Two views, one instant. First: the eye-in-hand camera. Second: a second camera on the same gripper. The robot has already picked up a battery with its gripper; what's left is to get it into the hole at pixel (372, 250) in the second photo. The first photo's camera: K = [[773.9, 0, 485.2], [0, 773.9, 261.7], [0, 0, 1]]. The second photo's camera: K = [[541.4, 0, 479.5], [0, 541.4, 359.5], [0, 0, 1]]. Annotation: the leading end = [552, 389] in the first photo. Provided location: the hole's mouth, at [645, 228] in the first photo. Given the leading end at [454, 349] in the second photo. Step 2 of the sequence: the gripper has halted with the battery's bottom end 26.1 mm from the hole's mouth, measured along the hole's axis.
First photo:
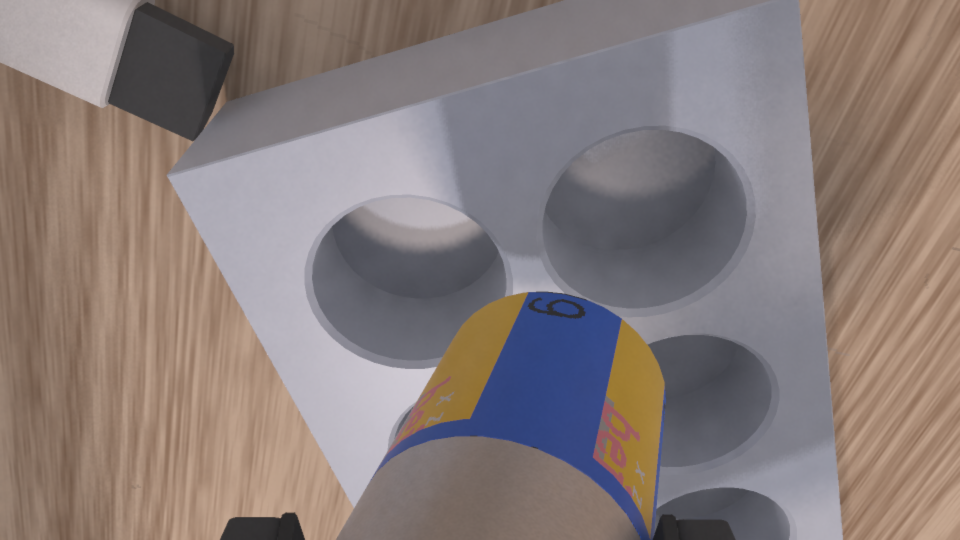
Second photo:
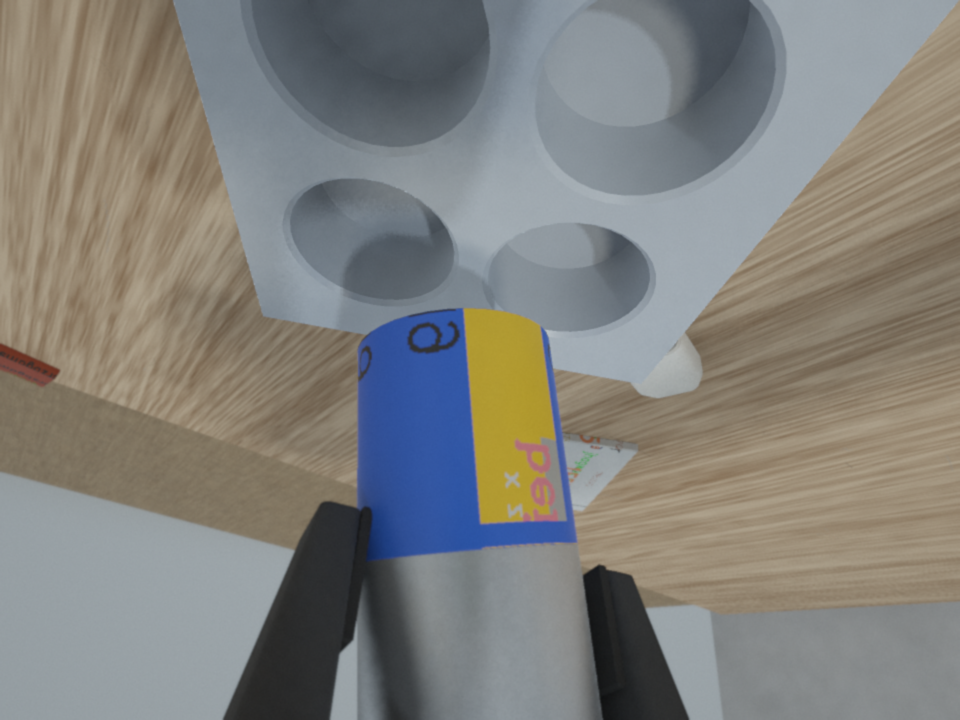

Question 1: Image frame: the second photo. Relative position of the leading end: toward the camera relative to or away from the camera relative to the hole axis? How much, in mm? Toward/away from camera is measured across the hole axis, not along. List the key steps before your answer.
The second photo: leading end at [454, 349], hole at [372, 250]
The first photo: leading end at [552, 389], hole at [645, 228]
Let g be the gap along the axis, d the offset away from the second photo's camera, and s the offset to the right in the second photo
s ≈ 19.2 mm
In the second photo it looks 11.8 mm out along the axis: 0.74 g + 0.67 d - 0.07 s = 11.8
In the first photo it looks 17.9 mm out along the axis: 0.52 g - 0.84 d - 0.17 s = 17.9
Solving: g = 26.0 mm, d = -9.1 mm
Final answer: toward, 9.1 mm

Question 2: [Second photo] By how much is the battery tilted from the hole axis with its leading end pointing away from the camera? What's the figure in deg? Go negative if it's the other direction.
-9

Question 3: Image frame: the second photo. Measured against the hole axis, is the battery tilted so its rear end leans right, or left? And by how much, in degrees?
right, 13 deg
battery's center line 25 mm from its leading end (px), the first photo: [514, 505]
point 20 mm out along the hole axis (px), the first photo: [669, 294]
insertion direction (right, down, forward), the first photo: [0.00, -0.52, 0.85]
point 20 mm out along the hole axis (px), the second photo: [349, 326]
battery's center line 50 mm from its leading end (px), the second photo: [477, 677]
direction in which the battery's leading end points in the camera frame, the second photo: [-0.08, -0.93, 0.36]
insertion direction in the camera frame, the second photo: [0.10, -0.83, 0.55]
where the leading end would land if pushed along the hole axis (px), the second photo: [471, 243]
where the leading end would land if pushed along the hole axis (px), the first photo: [541, 291]
